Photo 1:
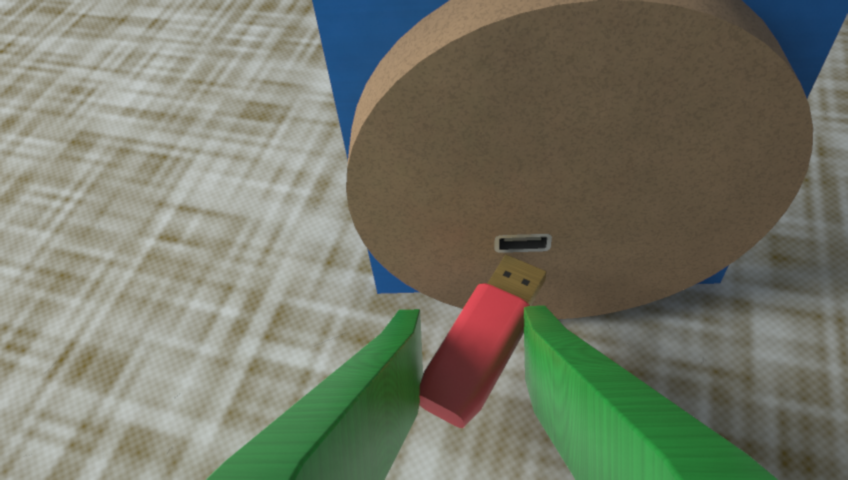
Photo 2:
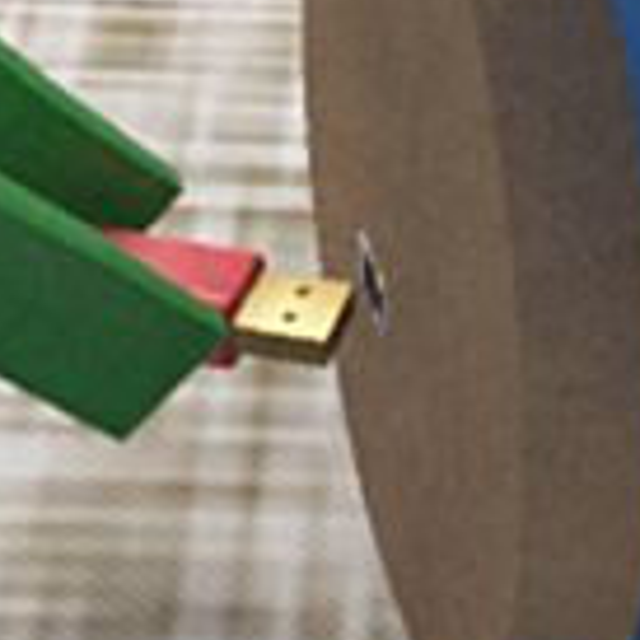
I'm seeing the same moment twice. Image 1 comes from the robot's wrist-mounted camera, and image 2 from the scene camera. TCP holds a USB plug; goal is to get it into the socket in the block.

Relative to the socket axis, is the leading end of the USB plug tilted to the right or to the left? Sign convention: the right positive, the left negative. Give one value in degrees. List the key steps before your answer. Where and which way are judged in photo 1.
Leading end at (525, 266)
30 mm back along its center line: (472, 357)
If it were straight, that would be at (536, 368)
The difference has a component of 62.9 px to the left
At about 4.16 px/mm, that's 62.9 / 4.16 = 15.1 mm
Its back end leans asin(15.1 / 30) = 30° that way, so its leading end points to the right
=> 30

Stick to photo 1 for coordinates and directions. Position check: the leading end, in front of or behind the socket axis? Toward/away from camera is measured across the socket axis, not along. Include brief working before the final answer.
Photo 1: leading end at (525, 266), socket at (522, 243)
Photo 2: leading end at (341, 326), socket at (373, 285)
Let g be the gap along the axis, d the offset away from photo 1's camera, and s the offset to the right in photo 1
s ≈ 0.1 mm
In photo 1 it looks 6.3 mm out along the axis: 0.79 g + 0.62 d = 6.3
In photo 2 it looks 4.4 mm across the axis (down is positive): 0.86 d + 0.51 s = 4.4
Solving: g = 4.0 mm, d = 5.1 mm
=> Behind

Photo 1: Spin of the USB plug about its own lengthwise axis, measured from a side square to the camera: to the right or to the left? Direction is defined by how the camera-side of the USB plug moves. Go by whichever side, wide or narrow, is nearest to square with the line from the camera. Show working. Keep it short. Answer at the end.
Across its leading end, its midline runs from (505, 258) to (546, 275)
Square to the camera, that would run from (506, 255) to (545, 278)
So it's rolled about 14° to the left
=> Left
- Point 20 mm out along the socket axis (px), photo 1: (529, 307)
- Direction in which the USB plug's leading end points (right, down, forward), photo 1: [0.51, -0.72, 0.48]
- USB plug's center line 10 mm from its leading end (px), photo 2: (263, 313)
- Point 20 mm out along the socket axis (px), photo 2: (210, 306)
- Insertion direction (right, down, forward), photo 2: [0.97, -0.10, 0.23]
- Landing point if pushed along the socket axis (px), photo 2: (373, 322)
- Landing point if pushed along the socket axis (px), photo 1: (524, 254)
